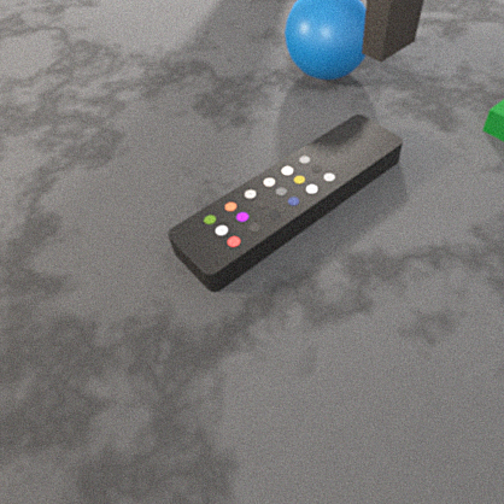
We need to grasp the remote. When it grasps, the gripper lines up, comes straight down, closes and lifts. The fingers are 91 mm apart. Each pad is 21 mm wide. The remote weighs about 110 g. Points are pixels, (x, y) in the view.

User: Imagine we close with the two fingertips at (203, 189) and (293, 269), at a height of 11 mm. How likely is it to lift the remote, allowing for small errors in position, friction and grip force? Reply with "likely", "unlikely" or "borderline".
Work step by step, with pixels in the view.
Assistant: Way in: clear.
The fingers overlap it by 7 mm from their tips.
Width at the pads: 45 mm
Once gripped, the pads press on it head-on.
Weight: about 110 g
Center of mass: (295, 192), 44 mm horizontally from the middle of where it's gripped
The pads can hold that.
Answer: likely
